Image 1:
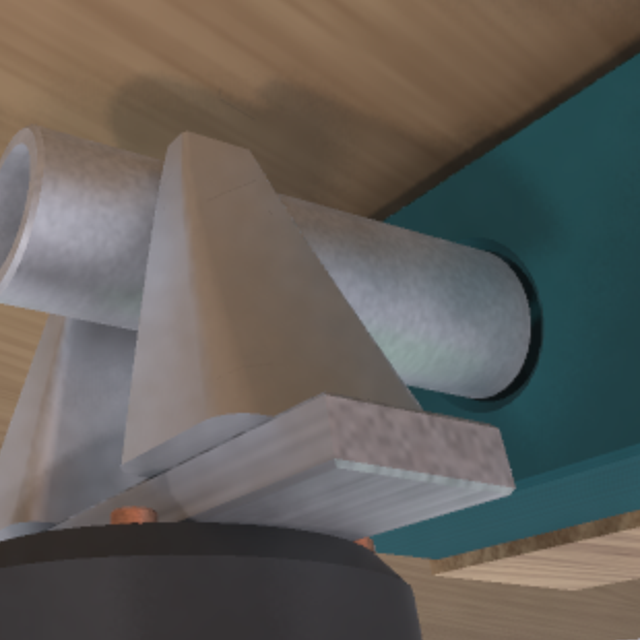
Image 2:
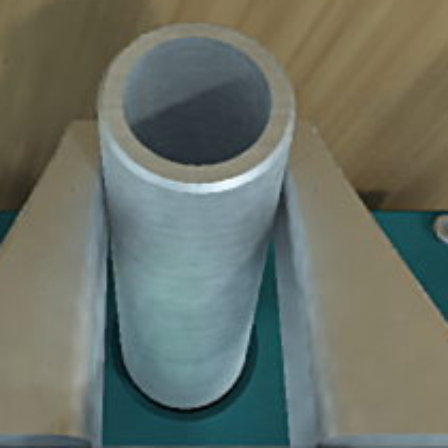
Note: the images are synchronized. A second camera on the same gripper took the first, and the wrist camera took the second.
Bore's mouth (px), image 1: [472, 321]
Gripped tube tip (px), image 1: [471, 321]
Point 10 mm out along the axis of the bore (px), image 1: [430, 310]
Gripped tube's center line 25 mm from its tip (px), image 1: [361, 294]
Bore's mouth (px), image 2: [184, 339]
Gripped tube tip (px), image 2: [183, 339]
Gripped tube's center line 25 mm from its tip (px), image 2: [186, 292]
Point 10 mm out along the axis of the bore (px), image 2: [185, 322]
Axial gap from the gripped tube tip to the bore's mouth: 0.0 cm
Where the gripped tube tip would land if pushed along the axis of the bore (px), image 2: [183, 340]
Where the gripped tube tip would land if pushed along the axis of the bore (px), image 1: [472, 321]
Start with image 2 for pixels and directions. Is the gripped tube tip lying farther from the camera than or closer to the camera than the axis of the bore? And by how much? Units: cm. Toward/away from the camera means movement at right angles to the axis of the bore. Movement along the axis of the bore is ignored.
0.0 cm
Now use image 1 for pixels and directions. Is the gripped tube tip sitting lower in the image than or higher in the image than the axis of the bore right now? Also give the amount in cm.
0.0 cm
